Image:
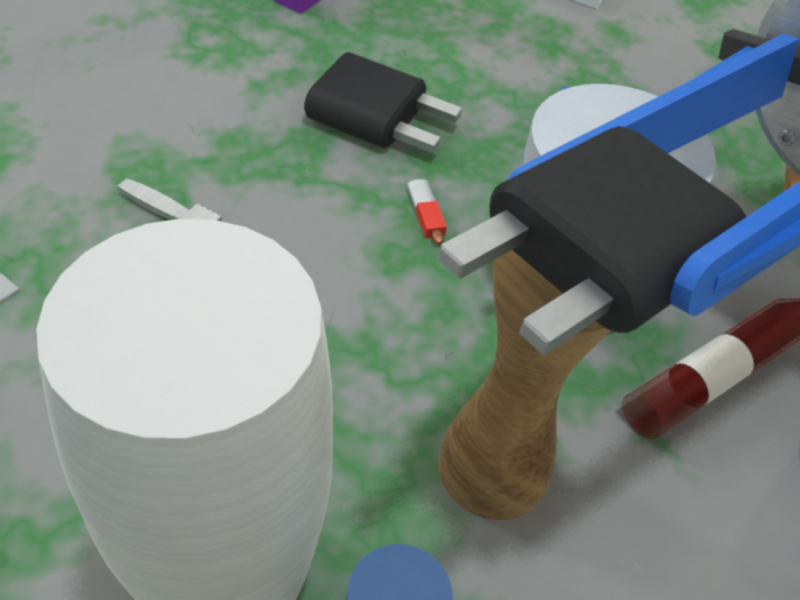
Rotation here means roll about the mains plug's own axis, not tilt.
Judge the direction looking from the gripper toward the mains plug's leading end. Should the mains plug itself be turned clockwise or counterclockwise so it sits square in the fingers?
clockwise
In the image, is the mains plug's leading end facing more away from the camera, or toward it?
toward
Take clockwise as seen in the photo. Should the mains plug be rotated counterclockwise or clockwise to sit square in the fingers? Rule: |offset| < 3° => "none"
counterclockwise
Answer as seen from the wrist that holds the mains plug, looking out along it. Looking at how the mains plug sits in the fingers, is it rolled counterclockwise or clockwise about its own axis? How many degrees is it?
13° counterclockwise
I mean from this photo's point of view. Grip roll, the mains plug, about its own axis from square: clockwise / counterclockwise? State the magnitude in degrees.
13° clockwise
